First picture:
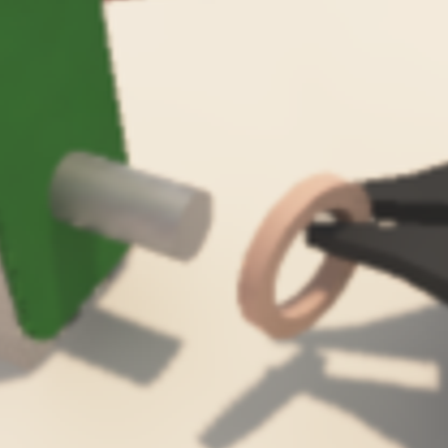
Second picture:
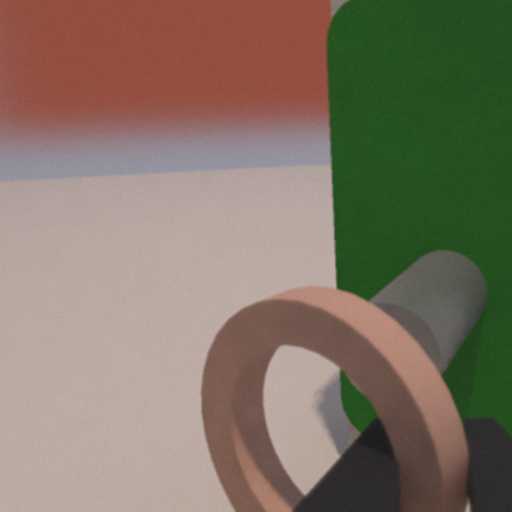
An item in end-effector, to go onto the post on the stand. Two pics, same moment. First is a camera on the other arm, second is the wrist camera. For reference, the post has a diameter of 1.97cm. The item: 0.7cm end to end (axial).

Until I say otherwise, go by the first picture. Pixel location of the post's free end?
[195, 226]
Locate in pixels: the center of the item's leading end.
[295, 250]
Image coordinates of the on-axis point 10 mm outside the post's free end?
[229, 237]
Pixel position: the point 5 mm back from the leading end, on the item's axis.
[310, 260]
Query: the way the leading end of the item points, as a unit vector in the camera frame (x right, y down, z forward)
[-0.68, -0.43, 0.60]
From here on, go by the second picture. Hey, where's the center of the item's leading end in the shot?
[339, 430]
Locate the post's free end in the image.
[389, 355]
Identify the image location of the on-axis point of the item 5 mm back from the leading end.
[315, 446]
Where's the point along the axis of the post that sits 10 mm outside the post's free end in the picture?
[368, 378]
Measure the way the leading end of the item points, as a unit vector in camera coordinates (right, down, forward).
[0.54, -0.17, 0.82]
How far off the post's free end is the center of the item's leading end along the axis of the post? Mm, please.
27 mm
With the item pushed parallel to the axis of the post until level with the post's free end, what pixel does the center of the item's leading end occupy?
[401, 355]
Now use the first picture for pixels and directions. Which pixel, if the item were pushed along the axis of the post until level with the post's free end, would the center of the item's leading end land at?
[199, 220]
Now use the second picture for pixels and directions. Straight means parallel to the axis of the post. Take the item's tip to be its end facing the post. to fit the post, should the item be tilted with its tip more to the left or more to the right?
left
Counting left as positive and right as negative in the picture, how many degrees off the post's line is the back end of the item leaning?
15°
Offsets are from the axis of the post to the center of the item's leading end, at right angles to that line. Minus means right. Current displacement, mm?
-2 mm
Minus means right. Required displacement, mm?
2 mm
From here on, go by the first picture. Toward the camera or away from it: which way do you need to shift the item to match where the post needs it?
Toward
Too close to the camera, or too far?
Too far.
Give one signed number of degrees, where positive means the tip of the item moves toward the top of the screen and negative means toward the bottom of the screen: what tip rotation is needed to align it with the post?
-12
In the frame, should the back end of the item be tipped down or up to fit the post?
up
